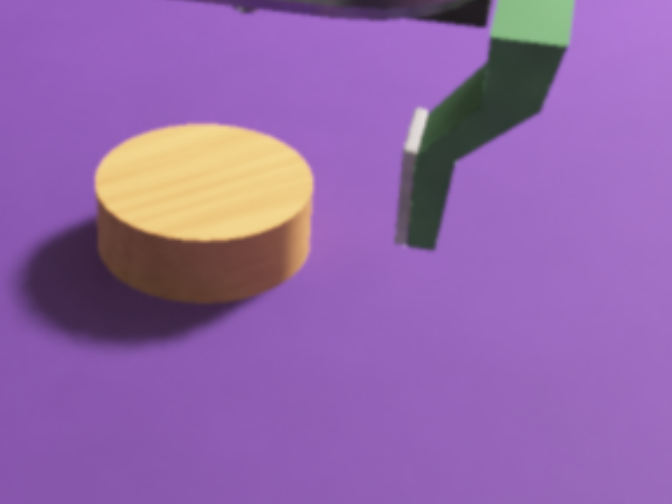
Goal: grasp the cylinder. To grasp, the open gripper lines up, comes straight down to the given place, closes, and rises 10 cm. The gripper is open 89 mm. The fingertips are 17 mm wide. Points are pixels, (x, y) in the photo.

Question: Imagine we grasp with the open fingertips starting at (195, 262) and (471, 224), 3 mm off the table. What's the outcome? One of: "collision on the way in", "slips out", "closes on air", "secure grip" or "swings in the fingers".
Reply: collision on the way in
